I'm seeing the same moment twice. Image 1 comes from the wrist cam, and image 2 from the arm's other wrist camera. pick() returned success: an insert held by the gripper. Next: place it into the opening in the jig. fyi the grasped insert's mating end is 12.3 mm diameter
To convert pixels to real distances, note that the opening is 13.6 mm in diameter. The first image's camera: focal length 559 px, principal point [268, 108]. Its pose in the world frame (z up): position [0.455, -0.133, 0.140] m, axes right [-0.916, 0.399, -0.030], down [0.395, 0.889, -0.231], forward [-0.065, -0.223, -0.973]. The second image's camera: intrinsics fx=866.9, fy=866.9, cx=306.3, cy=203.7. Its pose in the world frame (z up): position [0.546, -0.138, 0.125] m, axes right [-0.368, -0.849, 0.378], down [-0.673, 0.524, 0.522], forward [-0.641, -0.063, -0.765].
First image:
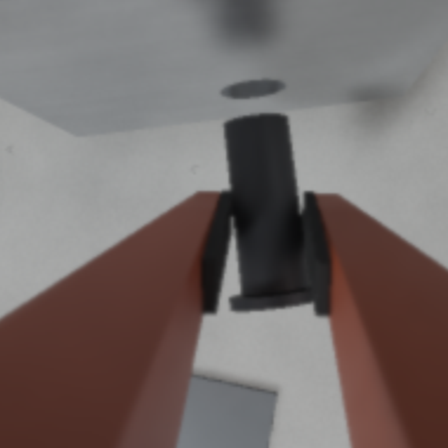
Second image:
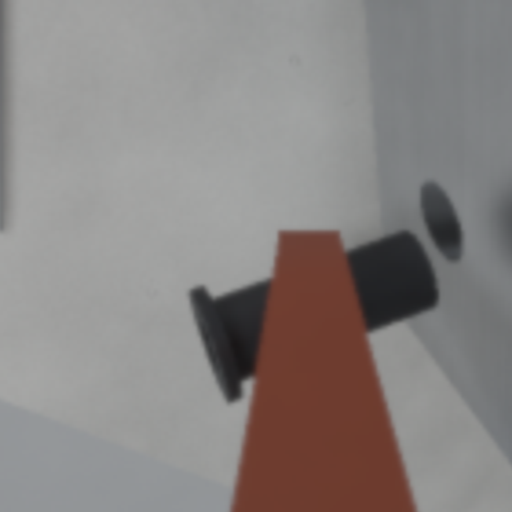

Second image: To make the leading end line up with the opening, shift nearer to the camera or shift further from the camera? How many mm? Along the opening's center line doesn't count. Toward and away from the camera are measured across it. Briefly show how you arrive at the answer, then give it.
The second image: leading end at [417, 269], opening at [441, 221]
The first image: leading end at [255, 121], opening at [253, 89]
Let g be the gap along the axis, d the offset away from the second image's camera, and s the offset downward in the second image
s ≈ 5.6 mm
In the second image it looks 5.6 mm out along the axis: 0.93 g + 0.37 d - 0.01 s = 5.6
In the first image it looks -0.2 mm across the axis (right is positive): 0.71 d + 0.71 s = -0.2
Solving: g = 8.4 mm, d = -5.9 mm
Final answer: Further, 5.9 mm
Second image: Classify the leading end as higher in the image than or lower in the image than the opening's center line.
Lower
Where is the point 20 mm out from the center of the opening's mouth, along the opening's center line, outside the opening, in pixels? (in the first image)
[264, 187]
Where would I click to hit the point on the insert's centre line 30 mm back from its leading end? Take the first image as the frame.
[275, 288]
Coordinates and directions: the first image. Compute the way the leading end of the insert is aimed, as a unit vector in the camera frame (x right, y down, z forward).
[-0.12, -0.97, 0.23]
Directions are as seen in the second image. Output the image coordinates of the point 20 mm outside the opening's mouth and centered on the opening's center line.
[324, 263]
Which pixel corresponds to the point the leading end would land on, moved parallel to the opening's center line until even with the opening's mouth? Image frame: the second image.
[468, 250]
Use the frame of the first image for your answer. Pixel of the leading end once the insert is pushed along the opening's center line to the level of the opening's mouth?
[250, 78]
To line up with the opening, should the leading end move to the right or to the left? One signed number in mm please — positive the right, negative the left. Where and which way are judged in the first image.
0.2
